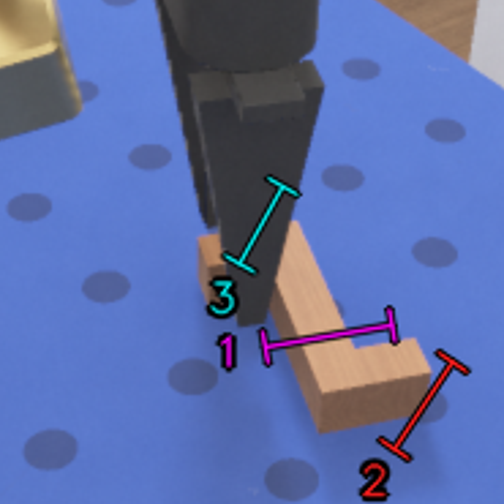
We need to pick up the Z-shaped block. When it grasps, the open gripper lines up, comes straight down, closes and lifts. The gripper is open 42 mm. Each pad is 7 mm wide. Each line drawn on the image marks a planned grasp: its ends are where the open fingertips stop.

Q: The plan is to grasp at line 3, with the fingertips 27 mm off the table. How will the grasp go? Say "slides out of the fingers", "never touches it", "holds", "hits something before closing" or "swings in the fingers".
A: never touches it
